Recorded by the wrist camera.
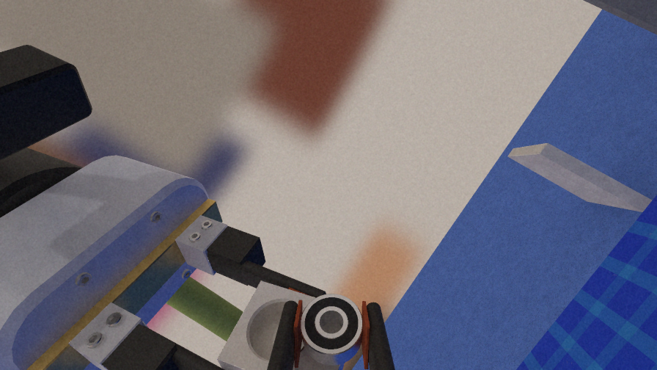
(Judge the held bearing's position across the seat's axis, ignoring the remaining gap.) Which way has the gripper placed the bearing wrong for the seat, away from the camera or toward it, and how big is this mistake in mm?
Toward the camera, 5.3 mm.
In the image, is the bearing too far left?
No
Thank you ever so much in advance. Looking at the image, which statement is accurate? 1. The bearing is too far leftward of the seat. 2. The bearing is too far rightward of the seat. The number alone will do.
2
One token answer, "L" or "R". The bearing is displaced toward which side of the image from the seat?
R
